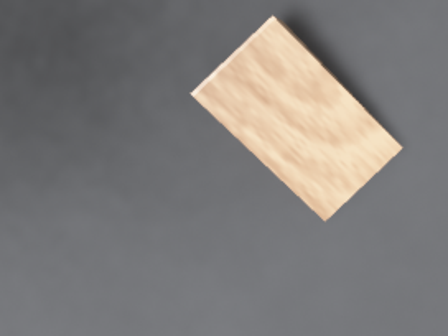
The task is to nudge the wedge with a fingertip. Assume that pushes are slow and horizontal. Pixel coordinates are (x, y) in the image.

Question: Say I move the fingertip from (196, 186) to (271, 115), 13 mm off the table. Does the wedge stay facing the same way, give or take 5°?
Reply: Yes
